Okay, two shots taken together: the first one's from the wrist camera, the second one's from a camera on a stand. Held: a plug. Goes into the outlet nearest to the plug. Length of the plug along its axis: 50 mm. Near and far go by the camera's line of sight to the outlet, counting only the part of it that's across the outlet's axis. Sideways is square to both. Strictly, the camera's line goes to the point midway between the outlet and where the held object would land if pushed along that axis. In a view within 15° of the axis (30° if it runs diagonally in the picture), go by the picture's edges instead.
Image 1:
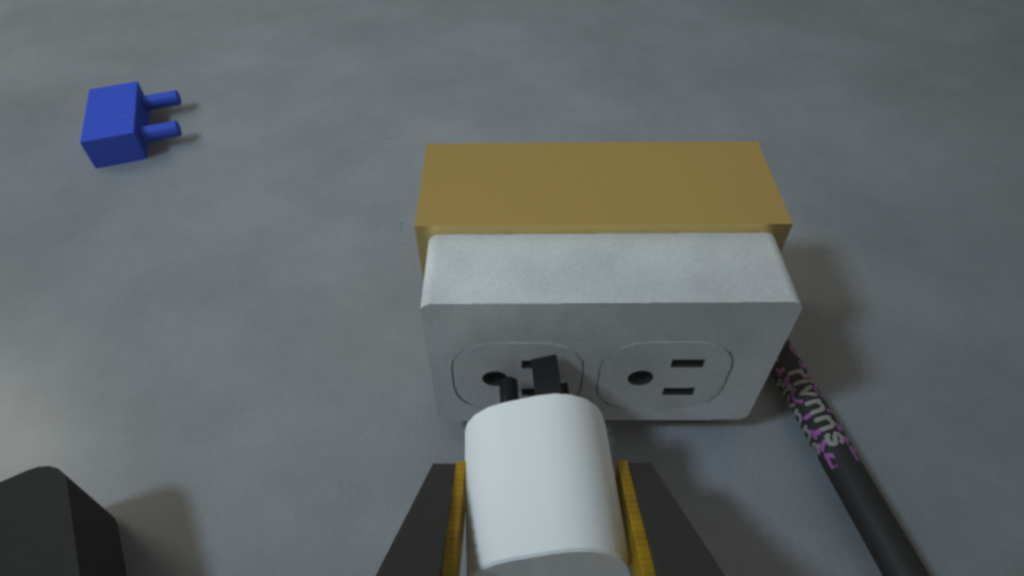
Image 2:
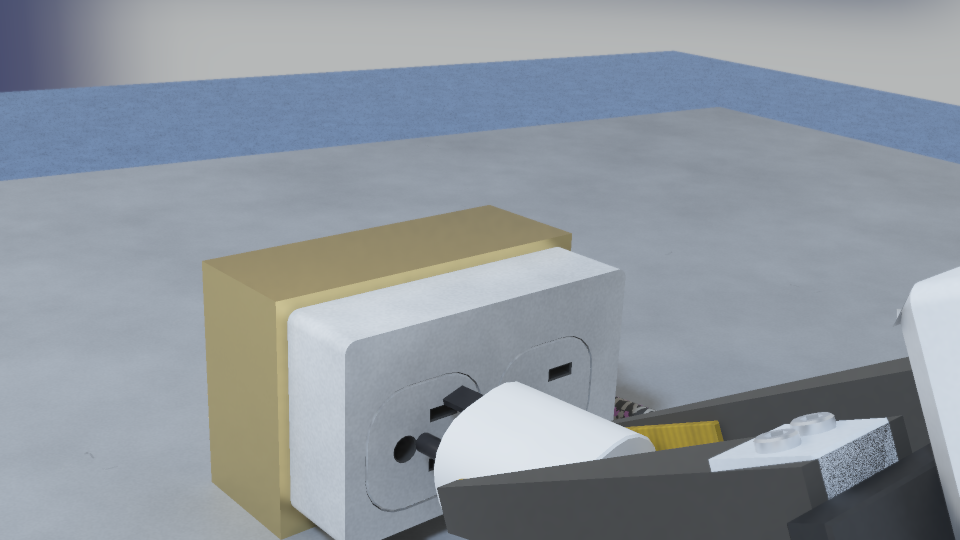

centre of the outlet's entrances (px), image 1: [517, 378]
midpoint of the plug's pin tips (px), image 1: [530, 375]
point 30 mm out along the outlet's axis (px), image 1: [518, 488]
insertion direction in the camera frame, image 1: [0.00, -0.74, 0.67]
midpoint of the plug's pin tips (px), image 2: [440, 427]
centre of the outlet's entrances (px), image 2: [425, 442]
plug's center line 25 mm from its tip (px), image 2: [519, 467]
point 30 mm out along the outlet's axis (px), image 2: [513, 496]
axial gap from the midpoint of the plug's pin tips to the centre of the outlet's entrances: 1.3 mm
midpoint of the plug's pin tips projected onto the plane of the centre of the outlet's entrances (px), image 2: [437, 425]
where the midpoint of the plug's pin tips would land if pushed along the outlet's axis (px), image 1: [530, 371]
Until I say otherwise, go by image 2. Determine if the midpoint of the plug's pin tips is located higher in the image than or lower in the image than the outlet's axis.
higher
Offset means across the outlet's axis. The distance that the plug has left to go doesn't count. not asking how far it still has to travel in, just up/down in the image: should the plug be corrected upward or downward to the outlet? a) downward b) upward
a
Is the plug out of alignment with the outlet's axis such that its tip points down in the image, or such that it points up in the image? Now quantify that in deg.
down, 3.0°
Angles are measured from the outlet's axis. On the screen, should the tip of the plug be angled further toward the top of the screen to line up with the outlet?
Yes
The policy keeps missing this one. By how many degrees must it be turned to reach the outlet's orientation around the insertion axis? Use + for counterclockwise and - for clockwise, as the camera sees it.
-15.2°
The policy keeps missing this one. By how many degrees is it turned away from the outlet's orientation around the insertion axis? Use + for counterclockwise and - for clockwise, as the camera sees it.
15.2°
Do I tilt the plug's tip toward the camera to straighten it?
No.
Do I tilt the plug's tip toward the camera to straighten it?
No.
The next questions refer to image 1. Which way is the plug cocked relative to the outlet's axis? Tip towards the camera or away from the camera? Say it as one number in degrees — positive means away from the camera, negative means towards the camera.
0.9
